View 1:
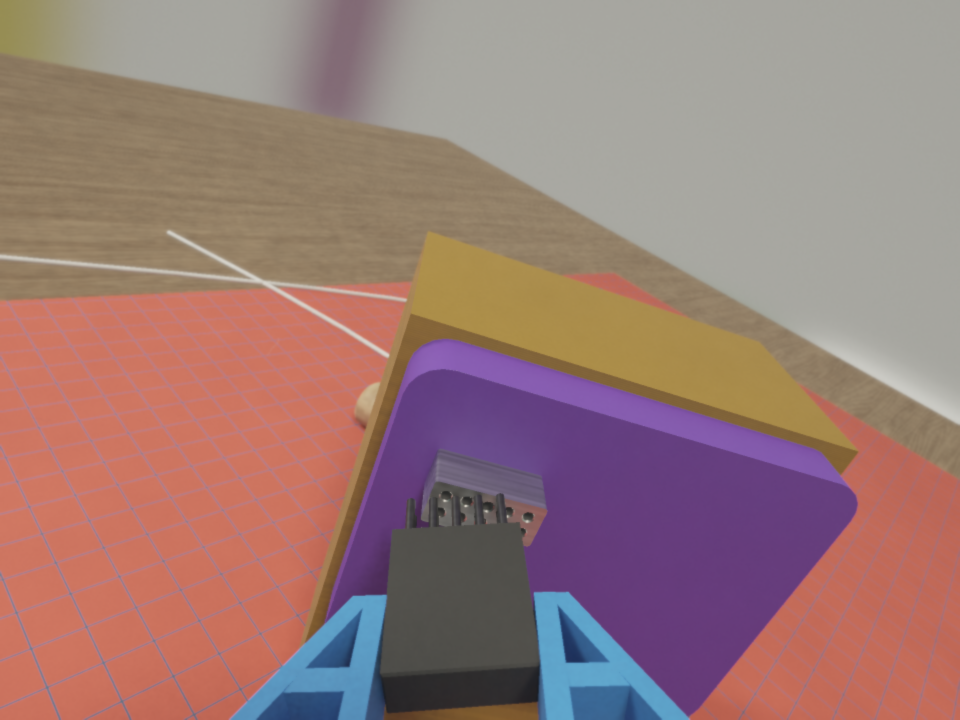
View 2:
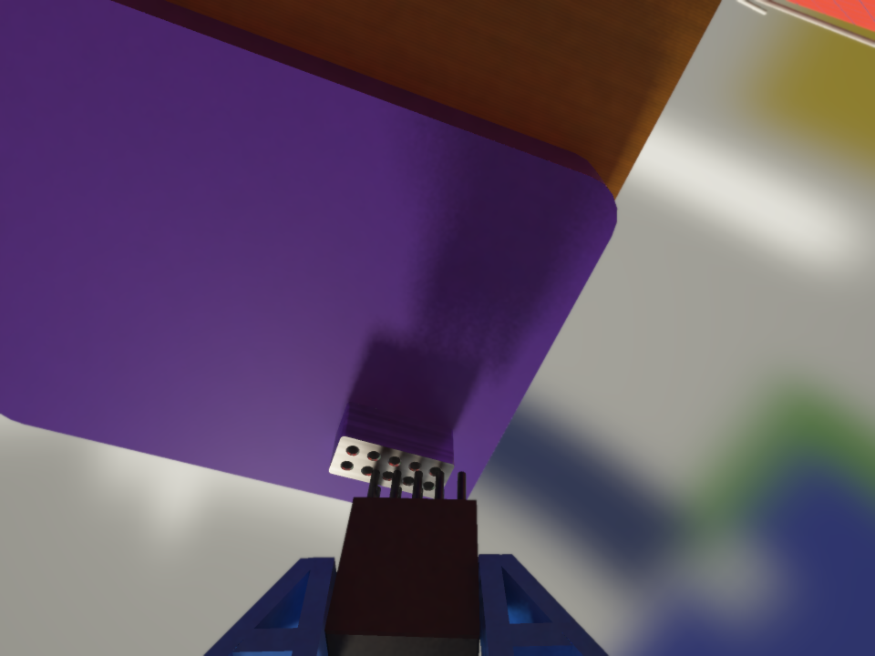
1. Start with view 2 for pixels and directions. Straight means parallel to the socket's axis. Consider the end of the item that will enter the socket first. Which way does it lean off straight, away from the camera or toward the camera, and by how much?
Away from the camera, 3°

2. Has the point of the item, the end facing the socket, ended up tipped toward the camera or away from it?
Away from it

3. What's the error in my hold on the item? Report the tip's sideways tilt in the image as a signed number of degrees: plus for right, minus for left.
3°

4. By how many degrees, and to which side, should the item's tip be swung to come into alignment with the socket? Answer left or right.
3 degrees, left

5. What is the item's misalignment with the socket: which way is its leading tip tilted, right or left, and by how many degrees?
Right, 3 degrees

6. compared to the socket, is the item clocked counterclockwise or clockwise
counterclockwise

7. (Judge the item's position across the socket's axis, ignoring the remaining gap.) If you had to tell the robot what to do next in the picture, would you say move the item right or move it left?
I'd say move it left.

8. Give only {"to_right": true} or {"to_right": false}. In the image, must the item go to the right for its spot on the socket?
{"to_right": false}

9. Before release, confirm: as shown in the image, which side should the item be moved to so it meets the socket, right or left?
Left

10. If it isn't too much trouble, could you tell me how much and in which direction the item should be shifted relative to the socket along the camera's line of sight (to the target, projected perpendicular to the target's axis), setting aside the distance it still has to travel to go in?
2.0 mm toward the camera

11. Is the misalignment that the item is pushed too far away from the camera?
Yes

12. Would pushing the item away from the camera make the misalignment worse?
Yes
